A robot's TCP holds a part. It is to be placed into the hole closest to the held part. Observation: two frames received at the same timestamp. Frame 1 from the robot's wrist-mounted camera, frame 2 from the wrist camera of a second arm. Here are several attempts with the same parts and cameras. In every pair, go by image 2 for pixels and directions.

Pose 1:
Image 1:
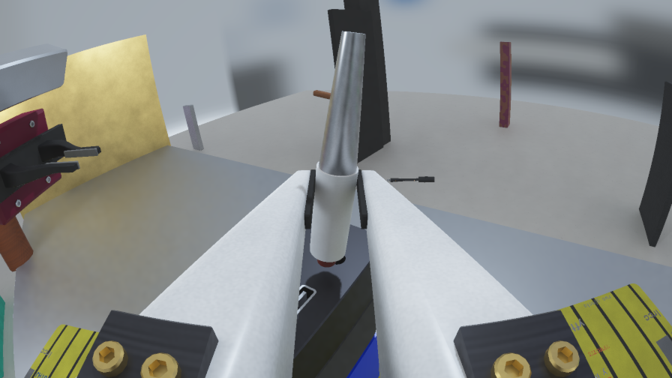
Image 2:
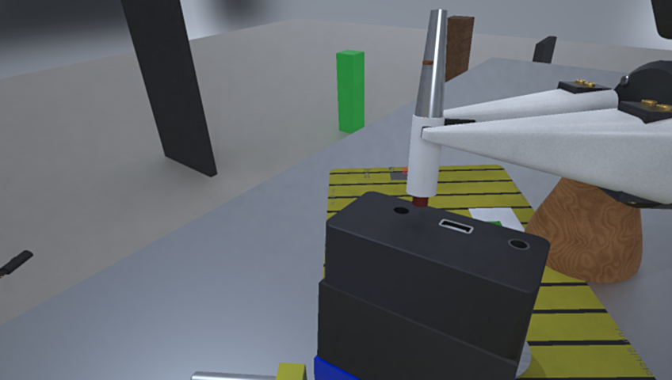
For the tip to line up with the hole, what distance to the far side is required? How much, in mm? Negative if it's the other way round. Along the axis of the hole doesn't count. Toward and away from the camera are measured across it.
2.5
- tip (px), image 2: x=419, y=204
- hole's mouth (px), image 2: x=401, y=210
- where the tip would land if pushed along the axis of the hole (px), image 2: x=418, y=214

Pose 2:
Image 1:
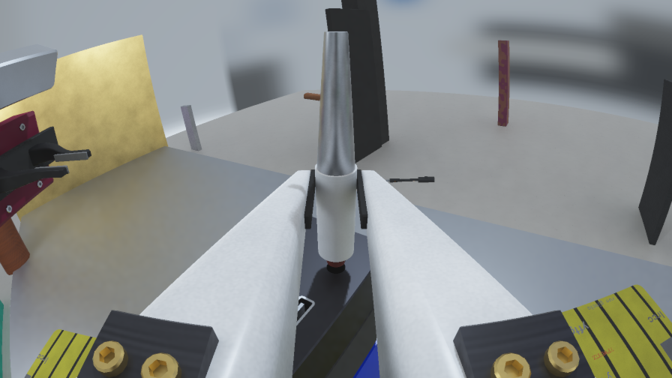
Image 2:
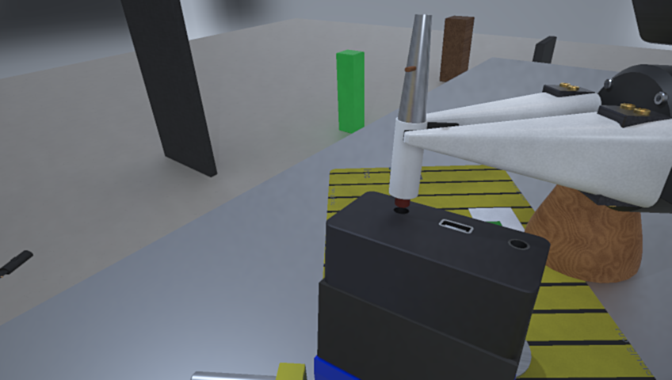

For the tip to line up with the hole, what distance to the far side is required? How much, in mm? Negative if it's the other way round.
0.0
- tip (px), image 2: x=402, y=204
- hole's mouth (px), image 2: x=401, y=210
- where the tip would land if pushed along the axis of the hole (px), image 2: x=401, y=210

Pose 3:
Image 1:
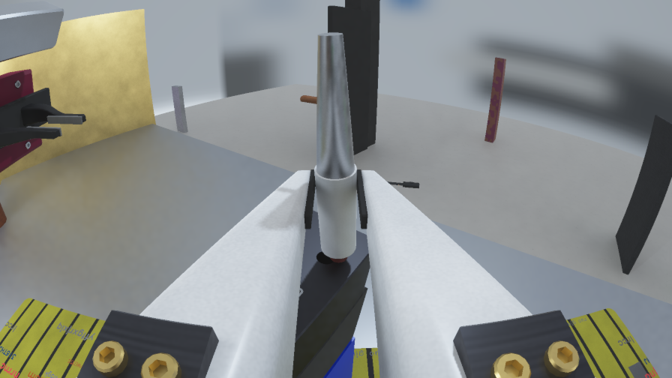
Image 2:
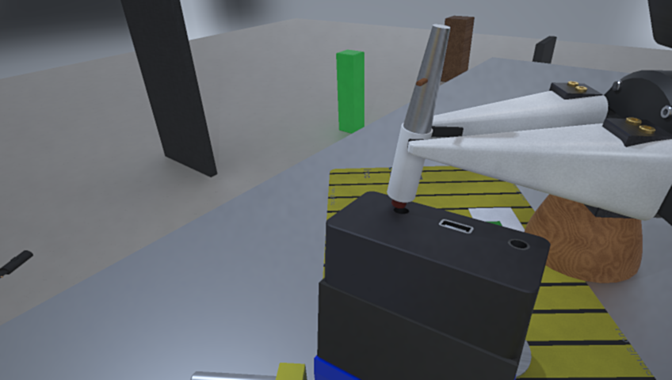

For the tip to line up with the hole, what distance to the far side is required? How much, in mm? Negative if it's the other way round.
-5.1
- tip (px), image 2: x=398, y=204
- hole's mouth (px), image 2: x=401, y=210
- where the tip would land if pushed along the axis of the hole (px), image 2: x=398, y=205
